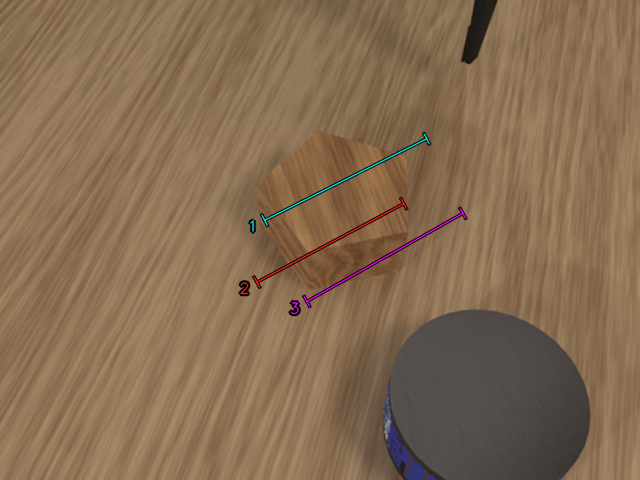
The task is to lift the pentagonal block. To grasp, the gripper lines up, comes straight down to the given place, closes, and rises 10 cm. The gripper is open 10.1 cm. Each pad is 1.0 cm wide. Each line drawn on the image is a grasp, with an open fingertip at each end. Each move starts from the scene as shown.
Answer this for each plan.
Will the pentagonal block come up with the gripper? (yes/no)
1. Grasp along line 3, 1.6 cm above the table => no
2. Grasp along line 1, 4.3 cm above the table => no
